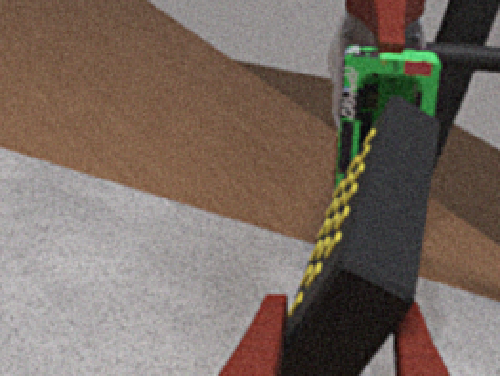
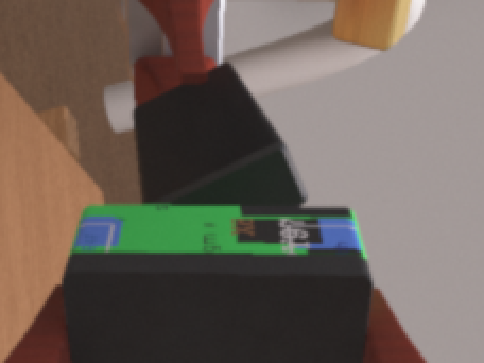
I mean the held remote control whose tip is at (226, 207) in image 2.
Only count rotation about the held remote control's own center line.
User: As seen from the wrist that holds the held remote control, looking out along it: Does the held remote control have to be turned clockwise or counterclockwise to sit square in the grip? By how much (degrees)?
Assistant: 26 degrees counterclockwise
